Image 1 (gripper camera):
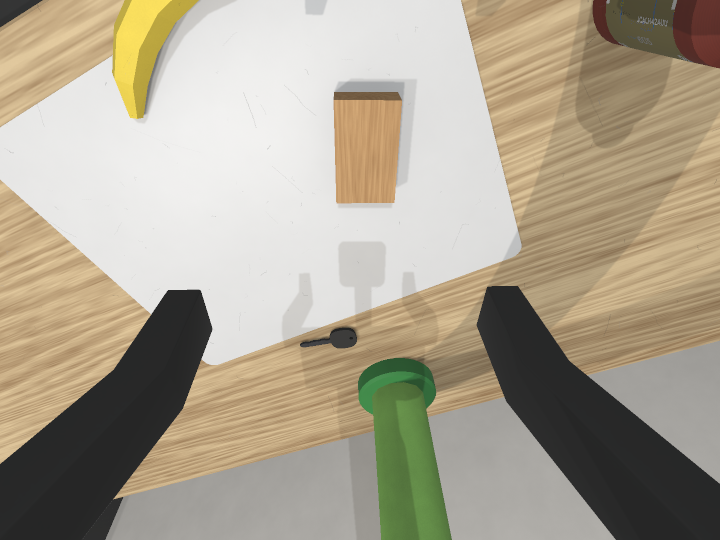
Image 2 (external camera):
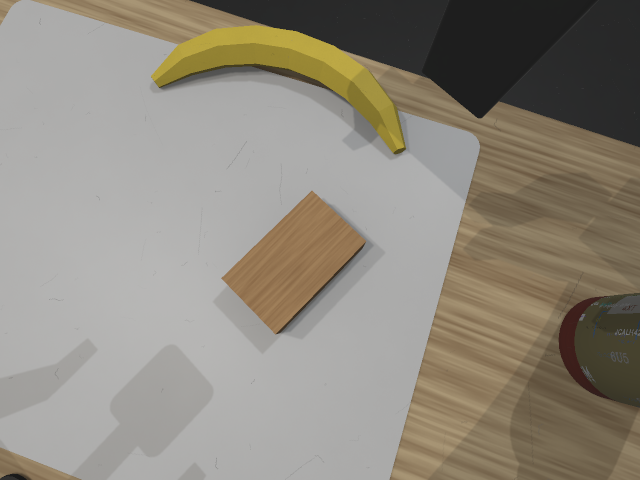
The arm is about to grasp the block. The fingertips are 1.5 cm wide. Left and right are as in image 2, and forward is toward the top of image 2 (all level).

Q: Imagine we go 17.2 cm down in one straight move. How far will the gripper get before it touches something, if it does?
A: All the way
